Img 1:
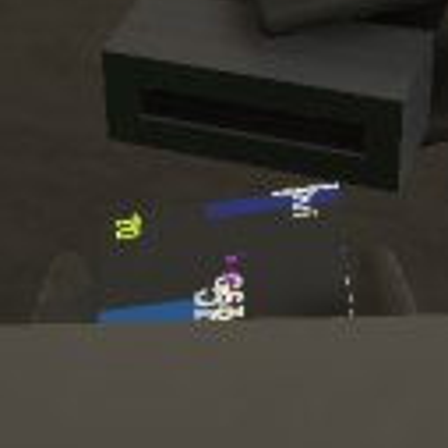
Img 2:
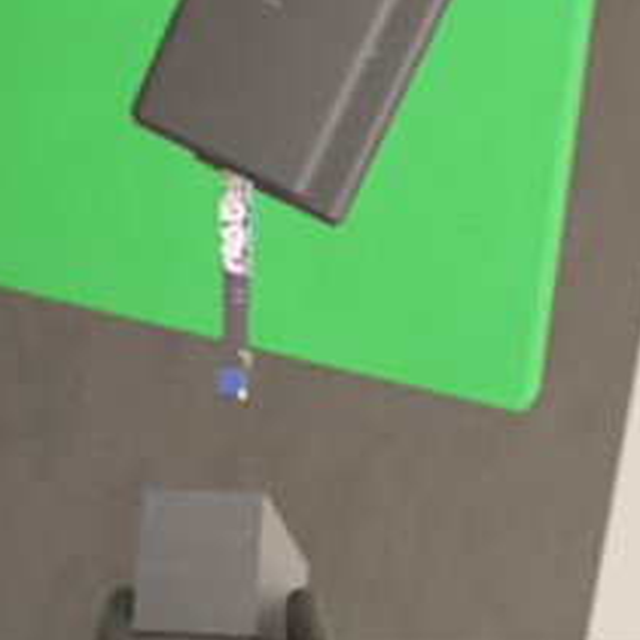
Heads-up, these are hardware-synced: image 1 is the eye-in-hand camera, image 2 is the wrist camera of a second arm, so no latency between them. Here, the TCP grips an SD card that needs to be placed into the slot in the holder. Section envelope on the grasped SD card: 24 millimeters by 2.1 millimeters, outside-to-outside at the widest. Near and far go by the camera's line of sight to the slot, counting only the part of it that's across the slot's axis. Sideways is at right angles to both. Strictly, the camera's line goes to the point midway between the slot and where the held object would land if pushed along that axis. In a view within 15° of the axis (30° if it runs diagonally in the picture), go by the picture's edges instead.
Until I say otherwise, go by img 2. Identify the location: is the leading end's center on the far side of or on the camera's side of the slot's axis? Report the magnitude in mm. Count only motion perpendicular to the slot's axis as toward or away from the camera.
camera's side, 2 mm
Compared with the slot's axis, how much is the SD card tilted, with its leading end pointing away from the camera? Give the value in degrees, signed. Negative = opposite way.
19.4
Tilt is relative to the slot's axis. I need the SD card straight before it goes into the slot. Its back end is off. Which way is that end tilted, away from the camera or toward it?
Toward the camera.
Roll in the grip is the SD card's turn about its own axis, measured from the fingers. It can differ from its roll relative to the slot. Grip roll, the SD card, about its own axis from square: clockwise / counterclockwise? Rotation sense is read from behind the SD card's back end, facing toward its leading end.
counterclockwise
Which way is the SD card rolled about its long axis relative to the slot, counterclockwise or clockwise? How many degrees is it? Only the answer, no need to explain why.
counterclockwise, 8.0°
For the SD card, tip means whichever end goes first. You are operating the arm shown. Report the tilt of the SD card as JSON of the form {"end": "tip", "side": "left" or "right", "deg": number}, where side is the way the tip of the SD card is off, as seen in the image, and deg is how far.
{"end": "tip", "side": "right", "deg": 3.6}
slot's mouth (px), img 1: [249, 121]
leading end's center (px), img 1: [221, 206]
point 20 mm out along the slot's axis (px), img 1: [186, 230]
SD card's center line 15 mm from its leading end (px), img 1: [223, 302]
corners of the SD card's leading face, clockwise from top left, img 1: [104, 214], [337, 182], [339, 199], [108, 231]
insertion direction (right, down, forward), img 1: [0.33, -0.61, 0.72]
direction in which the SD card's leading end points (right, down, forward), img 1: [-0.01, -0.64, 0.77]
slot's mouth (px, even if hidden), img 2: [233, 531]
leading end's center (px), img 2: [235, 395]
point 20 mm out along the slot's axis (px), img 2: [248, 351]
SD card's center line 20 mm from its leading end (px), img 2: [238, 201]
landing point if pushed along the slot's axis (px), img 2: [224, 527]
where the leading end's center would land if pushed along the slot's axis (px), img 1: [264, 129]
